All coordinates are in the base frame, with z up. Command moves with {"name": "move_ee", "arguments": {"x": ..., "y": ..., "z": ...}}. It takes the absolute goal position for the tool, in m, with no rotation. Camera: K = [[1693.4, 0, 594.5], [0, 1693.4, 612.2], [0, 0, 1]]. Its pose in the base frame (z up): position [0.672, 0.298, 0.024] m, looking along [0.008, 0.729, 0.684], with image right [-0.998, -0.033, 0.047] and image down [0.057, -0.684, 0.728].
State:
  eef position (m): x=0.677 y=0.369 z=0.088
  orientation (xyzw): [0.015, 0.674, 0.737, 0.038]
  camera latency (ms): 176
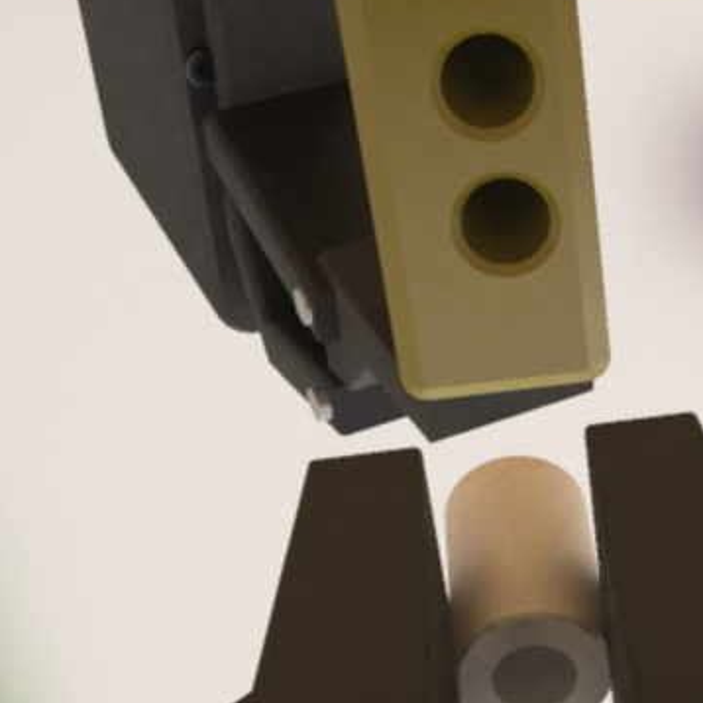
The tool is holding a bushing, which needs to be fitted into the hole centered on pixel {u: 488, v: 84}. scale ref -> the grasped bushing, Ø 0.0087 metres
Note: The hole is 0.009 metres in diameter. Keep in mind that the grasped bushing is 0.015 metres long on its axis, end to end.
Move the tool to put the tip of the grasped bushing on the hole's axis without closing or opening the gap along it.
{"name": "move_ee", "arguments": {"x": 0.677, "y": 0.370, "z": 0.083}}
